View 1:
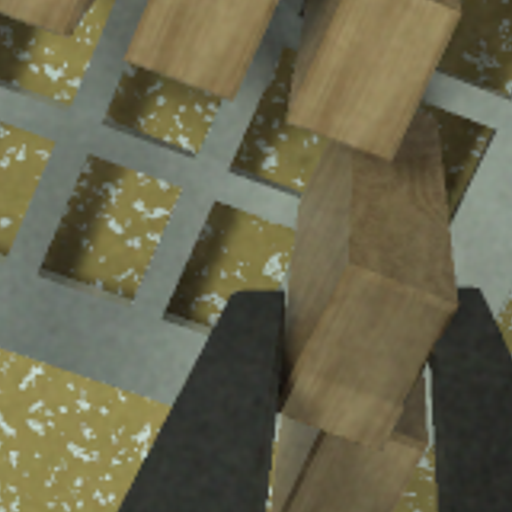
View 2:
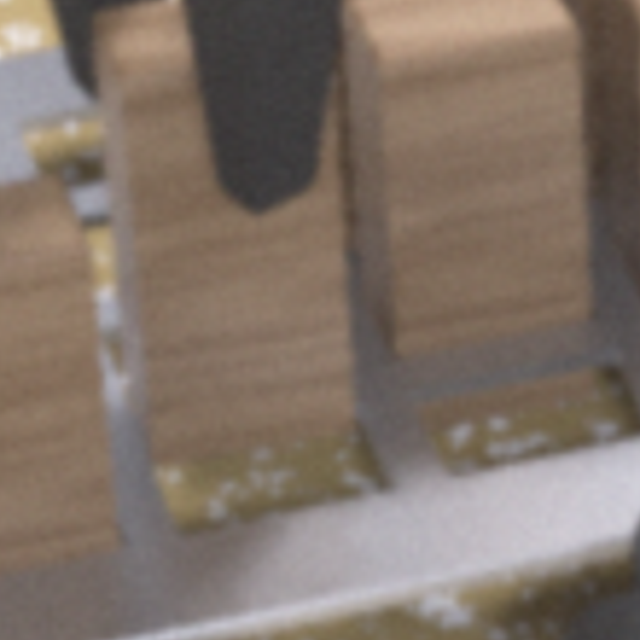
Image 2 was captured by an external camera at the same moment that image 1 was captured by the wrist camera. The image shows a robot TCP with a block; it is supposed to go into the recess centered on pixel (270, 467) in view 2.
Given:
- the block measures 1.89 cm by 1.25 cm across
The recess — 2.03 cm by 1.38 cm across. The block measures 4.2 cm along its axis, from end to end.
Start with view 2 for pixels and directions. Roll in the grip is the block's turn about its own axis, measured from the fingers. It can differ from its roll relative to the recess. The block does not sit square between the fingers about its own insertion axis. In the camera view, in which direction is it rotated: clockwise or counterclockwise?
Clockwise
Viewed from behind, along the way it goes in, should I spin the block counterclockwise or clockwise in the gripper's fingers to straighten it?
counterclockwise
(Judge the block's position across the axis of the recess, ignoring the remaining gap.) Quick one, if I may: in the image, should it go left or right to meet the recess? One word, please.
right
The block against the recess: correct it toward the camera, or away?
toward the camera
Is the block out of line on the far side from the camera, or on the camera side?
On the far side from the camera, 7.9 mm.
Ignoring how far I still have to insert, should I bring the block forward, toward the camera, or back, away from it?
I should bring it forward.
